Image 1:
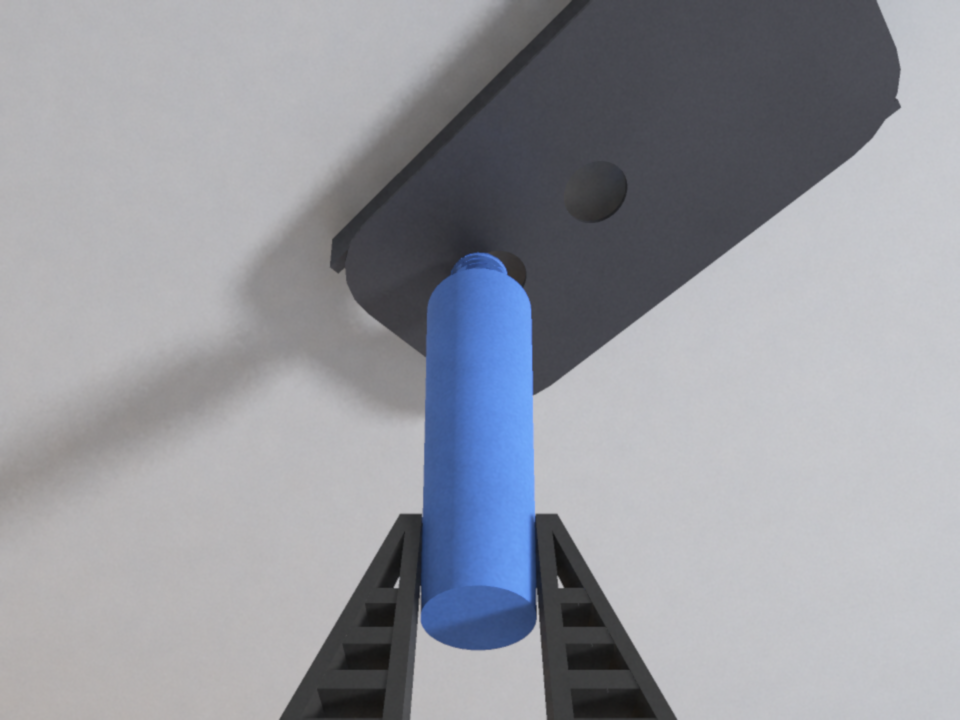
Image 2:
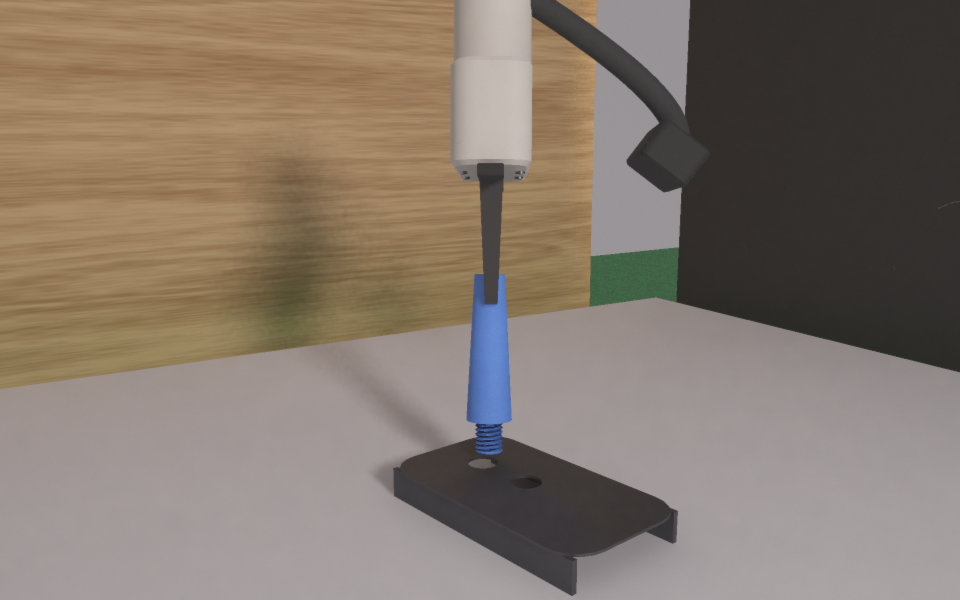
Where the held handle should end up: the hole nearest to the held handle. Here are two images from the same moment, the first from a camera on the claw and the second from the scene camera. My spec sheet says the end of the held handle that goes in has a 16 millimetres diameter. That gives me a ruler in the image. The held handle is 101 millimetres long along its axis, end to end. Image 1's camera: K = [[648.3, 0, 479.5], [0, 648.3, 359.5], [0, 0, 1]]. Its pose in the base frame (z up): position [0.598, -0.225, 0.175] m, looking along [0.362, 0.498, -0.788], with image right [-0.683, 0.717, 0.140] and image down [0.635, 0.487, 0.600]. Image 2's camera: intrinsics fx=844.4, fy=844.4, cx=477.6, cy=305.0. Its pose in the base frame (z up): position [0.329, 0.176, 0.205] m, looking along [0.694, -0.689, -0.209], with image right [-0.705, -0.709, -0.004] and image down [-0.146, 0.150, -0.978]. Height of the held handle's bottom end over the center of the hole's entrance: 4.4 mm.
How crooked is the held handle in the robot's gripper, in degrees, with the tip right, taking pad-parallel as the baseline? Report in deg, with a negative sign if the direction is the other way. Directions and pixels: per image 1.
0
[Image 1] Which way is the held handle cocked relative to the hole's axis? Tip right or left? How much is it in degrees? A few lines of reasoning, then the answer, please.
Tip at [479, 277]
50 mm back along its center line: [478, 396]
If it were straight, that would be at [512, 395]
The difference has a component of 31.7 px left
At about 4.73 px/mm, that's 31.7 / 4.73 = 6.7 mm
Its rear end leans asin(6.7 / 50) = 8° that way, so its tip points right
Answer: Right, 8°
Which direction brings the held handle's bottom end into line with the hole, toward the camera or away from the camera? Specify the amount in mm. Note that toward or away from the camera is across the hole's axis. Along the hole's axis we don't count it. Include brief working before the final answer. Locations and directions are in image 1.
Image 1: tip at [479, 277], hole at [496, 278]
Image 2: tip at [488, 451], hole at [482, 462]
Let g be the gap along the axis, d the offset away from image 1's camera, and s the offset to the right in image 1
s ≈ -4.5 mm
In image 1 it looks -1.7 mm out along the axis: 0.52 g + 0.85 d + 0.02 s = -1.7
In image 2 it looks 6.2 mm out along the axis: 0.92 g - 0.09 d - 0.37 s = 6.2
Solving: g = 4.5 mm, d = -4.6 mm
Answer: Away, 4.6 mm
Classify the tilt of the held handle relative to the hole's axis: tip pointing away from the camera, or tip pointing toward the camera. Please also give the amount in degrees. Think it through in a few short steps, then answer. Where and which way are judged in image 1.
Tip at [479, 277]
50 mm back along its center line: [478, 396]
If it were straight, that would be at [512, 395]
The difference has a component of 7.1 px toward the camera
At about 3.56 px/mm, that's 7.1 / 3.56 = 2.0 mm
Its rear end leans asin(2.0 / 50) = 2° that way, so its tip points away from the camera
Answer: Away, 2°
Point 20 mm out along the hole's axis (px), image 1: [508, 317]
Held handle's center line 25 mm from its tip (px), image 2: [489, 407]
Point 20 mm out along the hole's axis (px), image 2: [482, 428]
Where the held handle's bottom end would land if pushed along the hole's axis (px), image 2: [488, 458]
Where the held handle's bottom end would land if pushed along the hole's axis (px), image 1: [476, 269]
